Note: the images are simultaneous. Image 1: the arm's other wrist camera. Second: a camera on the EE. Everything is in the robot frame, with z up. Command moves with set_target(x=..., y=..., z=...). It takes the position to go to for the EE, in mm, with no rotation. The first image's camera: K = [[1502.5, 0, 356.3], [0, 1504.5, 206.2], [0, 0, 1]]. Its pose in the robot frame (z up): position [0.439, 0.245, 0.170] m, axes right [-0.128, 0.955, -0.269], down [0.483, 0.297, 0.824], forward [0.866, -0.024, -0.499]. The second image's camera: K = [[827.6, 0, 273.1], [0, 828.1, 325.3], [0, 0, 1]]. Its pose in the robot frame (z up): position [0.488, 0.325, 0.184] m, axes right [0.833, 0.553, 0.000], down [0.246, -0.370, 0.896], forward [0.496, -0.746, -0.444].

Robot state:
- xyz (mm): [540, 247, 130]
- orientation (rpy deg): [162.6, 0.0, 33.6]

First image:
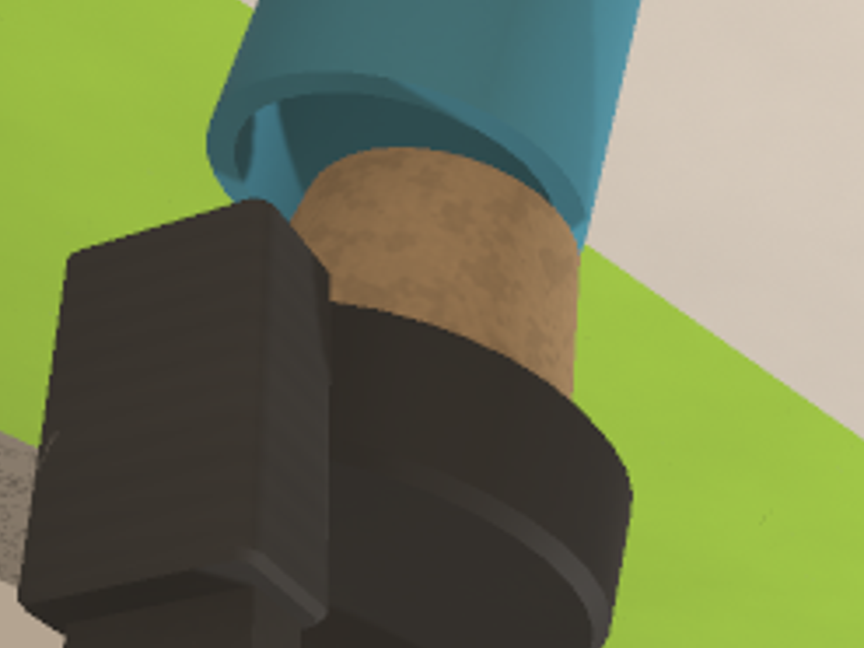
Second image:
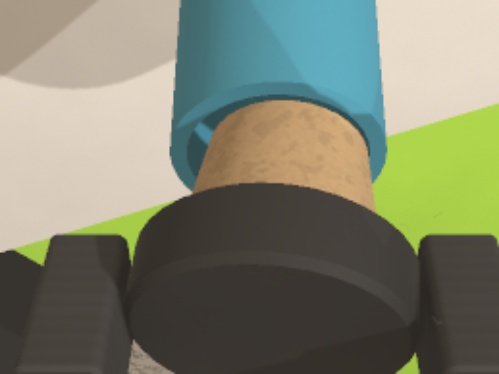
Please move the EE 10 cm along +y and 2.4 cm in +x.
set_target(x=564, y=347, z=130)
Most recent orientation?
[162.6, 0.0, 33.6]
